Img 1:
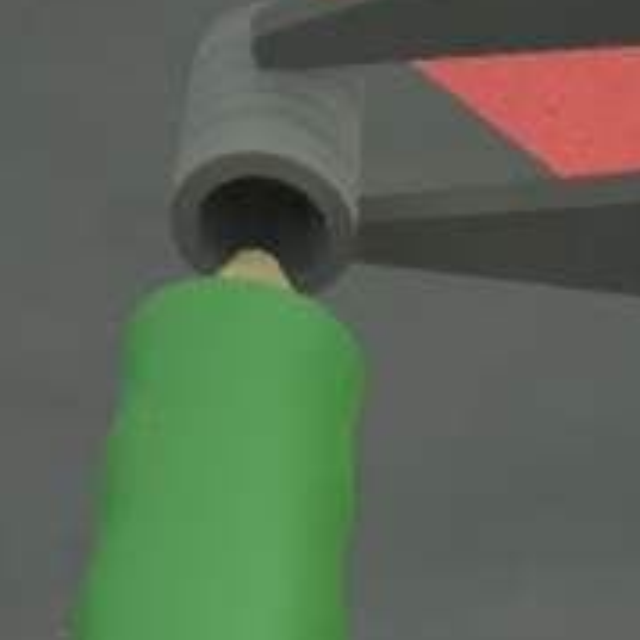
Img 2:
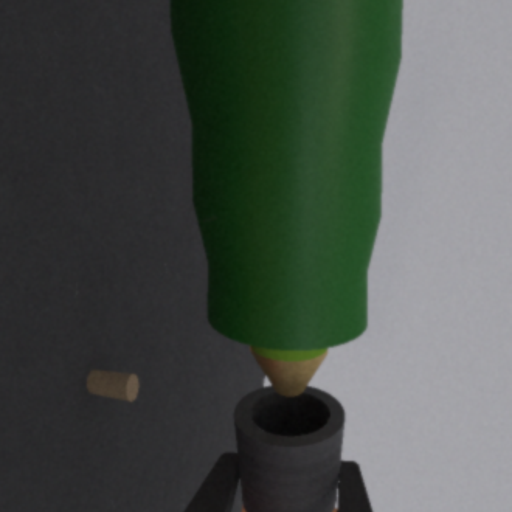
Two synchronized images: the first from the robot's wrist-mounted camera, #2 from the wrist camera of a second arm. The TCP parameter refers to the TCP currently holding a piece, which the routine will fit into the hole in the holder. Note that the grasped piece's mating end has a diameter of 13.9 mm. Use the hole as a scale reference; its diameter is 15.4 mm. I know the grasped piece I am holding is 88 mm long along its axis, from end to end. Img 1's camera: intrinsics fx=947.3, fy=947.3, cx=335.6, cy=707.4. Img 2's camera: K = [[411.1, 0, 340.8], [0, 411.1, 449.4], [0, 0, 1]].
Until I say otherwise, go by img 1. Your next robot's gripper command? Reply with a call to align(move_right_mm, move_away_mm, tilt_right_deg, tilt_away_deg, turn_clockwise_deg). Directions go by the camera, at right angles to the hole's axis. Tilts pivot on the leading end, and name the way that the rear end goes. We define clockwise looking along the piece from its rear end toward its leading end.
align(0.4, -0.3, 0, 0, 0)
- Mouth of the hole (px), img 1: [262, 234]
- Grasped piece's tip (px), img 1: [255, 269]
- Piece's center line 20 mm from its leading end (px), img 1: [238, 409]
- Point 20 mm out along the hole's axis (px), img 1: [247, 370]
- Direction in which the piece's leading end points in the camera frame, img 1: [0.06, -0.94, 0.35]
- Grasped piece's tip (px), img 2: [289, 388]
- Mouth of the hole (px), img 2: [290, 412]
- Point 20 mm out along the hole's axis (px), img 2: [290, 314]
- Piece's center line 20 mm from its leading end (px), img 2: [289, 281]
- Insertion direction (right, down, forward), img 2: [-0.08, 0.77, 0.63]
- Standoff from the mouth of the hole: 5 mm
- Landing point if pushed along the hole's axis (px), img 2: [289, 410]
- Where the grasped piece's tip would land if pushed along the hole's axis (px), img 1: [259, 235]
